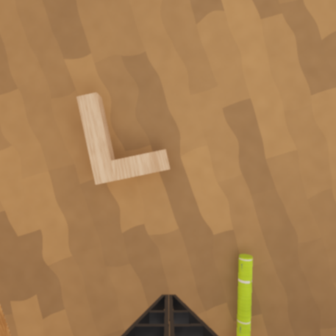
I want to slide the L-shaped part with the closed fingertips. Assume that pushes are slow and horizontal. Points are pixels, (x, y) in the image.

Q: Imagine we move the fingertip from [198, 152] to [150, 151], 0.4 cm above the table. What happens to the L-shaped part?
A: It slides along with almost no turn.

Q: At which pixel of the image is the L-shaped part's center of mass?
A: [115, 149]
